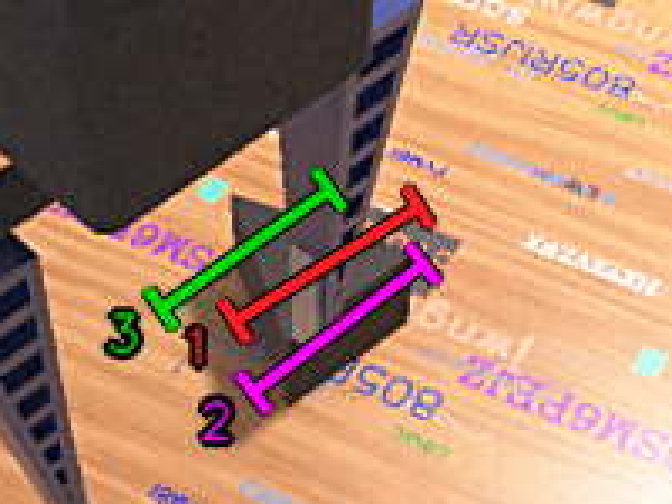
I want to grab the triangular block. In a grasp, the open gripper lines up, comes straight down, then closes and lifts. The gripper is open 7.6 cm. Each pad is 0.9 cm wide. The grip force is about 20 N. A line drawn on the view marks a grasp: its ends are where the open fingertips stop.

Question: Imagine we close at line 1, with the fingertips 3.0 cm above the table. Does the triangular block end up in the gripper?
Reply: Yes.
